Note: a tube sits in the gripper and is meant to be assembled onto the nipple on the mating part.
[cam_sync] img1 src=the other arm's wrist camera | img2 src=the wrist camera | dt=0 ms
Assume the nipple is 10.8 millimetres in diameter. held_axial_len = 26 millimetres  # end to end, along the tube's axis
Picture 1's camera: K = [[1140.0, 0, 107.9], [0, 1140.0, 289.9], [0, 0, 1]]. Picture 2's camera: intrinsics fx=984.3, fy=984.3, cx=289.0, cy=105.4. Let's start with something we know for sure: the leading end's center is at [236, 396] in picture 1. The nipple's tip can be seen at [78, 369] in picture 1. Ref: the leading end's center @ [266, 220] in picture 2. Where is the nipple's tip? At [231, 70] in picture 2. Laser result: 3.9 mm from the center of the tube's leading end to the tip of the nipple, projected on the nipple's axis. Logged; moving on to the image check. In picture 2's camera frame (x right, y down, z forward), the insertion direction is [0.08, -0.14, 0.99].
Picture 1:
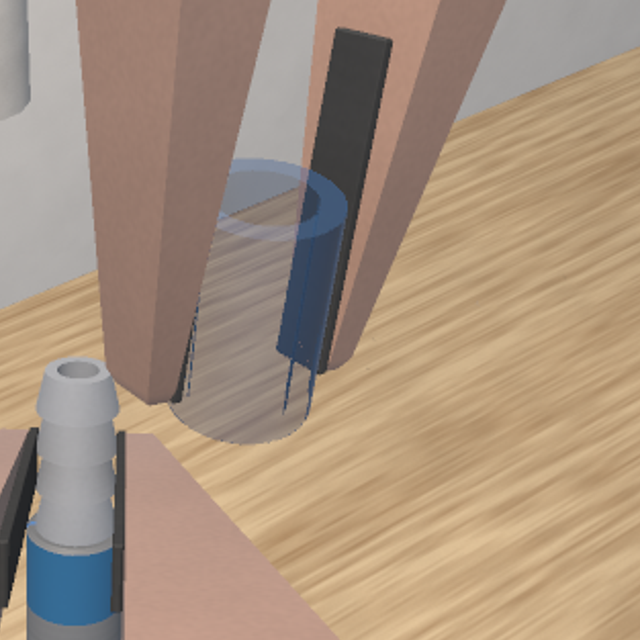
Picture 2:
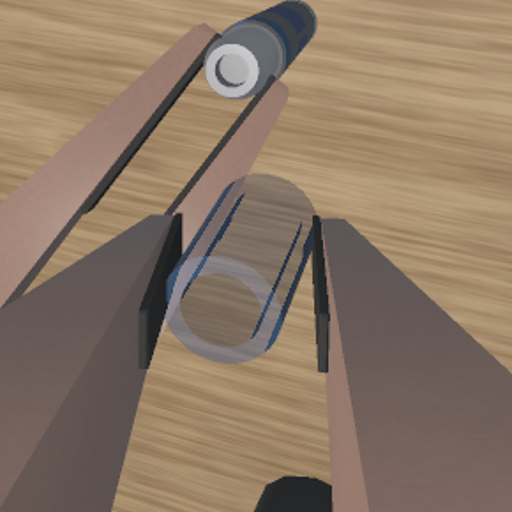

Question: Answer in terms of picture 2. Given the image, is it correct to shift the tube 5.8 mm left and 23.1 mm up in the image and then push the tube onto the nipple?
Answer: No. Swing the tube's tail end 7.5° right and 12.4° up in the image, pivoting on its leading end. Then make that move, and slide it straight on.
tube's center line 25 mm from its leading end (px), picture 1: [263, 206]
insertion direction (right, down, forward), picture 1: [-0.02, 0.94, 0.34]
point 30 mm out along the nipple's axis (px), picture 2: [198, 96]
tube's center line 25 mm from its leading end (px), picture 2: [223, 306]
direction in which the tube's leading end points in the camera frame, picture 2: [0.21, -0.35, 0.91]
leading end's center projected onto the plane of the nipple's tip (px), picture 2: [269, 214]
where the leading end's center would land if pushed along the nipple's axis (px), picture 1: [234, 428]
